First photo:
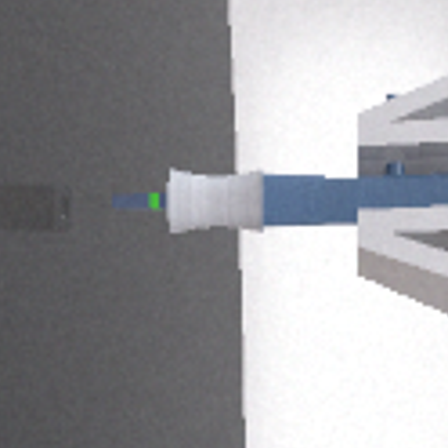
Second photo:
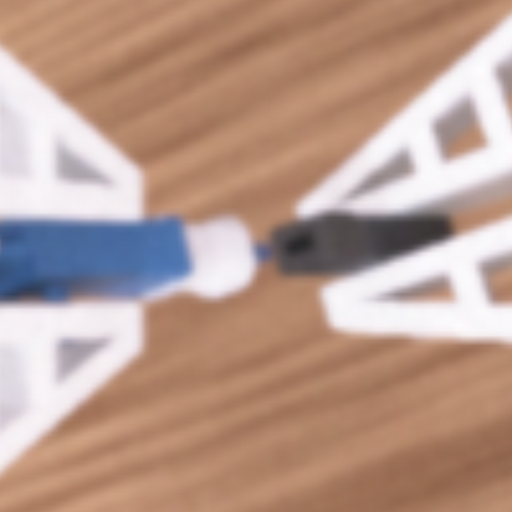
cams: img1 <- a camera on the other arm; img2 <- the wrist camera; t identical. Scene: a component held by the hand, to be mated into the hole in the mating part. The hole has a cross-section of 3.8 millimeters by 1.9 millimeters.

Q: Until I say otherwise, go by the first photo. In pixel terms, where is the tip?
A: (114, 201)

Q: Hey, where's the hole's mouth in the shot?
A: (66, 207)

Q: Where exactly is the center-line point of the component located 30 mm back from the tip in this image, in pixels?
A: (368, 201)

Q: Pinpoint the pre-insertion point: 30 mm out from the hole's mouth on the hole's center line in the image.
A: (321, 210)

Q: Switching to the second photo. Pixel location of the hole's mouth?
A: (299, 243)

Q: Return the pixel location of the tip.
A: (258, 256)

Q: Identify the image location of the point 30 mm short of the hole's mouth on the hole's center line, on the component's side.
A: (123, 240)

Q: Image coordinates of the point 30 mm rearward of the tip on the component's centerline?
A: (70, 259)

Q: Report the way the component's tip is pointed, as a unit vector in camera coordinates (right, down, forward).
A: [0.59, 0.01, 0.81]

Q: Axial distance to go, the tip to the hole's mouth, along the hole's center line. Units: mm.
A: 5.5 mm

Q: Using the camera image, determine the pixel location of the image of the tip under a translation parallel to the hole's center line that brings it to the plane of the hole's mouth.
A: (287, 256)

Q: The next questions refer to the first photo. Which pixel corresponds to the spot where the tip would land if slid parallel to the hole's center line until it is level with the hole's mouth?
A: (69, 201)

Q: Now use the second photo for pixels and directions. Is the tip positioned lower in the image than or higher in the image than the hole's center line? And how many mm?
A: Lower, 1.4 mm

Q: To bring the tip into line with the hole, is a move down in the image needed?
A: No

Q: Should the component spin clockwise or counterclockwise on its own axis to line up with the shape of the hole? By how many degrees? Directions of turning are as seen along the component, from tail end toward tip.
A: Hard to tell from this view: somewhere between 14° clockwise and 29° counterclockwise. I'd look again from closer, or from another side.

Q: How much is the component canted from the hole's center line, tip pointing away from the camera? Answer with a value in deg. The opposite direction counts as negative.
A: -1

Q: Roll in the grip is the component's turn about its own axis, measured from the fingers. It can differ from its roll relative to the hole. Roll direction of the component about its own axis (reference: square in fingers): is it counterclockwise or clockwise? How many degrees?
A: Can't tell exactly from this view: probably between 19° clockwise and 23° counterclockwise. A closer look or another angle would help.
